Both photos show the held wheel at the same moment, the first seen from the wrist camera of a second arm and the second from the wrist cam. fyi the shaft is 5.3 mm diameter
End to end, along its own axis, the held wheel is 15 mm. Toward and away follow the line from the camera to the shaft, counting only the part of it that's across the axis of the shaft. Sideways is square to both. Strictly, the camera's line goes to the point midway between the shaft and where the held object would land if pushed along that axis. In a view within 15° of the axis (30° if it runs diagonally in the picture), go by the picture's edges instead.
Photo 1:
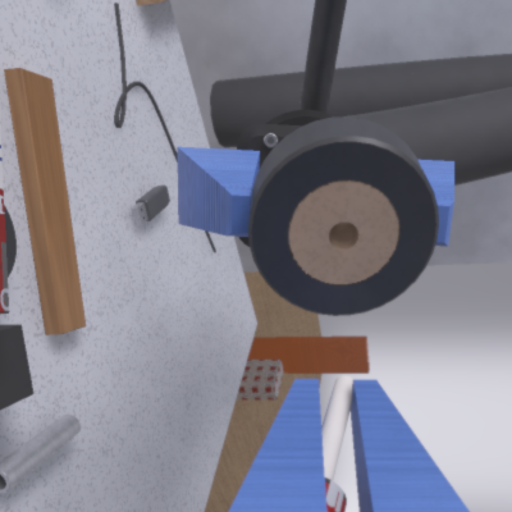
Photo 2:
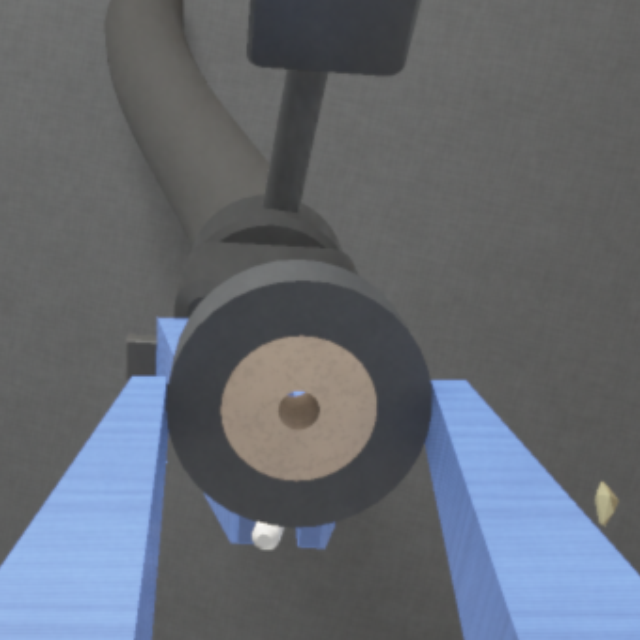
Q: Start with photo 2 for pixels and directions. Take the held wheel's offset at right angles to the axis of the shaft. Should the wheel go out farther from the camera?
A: Yes

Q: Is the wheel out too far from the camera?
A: No

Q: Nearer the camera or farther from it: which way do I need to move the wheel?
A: Farther from it.

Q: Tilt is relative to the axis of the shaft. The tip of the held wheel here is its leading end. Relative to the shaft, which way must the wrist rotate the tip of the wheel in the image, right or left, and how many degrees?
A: Right, 13 degrees

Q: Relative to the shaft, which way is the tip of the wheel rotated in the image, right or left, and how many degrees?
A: Left, 13 degrees

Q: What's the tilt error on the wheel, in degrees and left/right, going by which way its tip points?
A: 13° left
